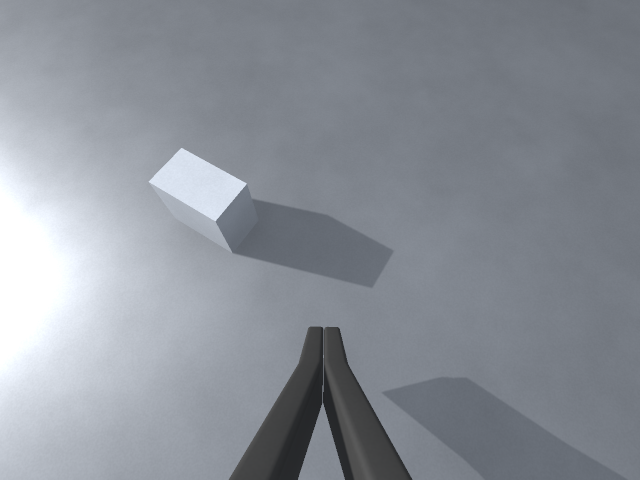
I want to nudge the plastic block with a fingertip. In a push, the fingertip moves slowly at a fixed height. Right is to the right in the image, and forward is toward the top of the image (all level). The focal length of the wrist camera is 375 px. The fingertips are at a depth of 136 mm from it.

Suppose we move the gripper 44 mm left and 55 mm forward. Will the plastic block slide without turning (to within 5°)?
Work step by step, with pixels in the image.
The push goes from (323, 347) to (218, 214).
In the image, it goes mostly up.
The center of mass is at (208, 202). Projected to the push's height, it's at (205, 197).
The push's line passes through the center of mass.
Pushing up, through the center of mass, slides it with almost no turn.
Answer: Yes.

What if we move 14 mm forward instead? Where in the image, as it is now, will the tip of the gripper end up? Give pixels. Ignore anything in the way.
(323, 310)

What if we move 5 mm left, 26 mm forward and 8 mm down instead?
(310, 287)

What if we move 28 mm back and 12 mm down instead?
(323, 434)

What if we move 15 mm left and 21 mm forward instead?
(285, 292)

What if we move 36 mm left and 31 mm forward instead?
(233, 266)
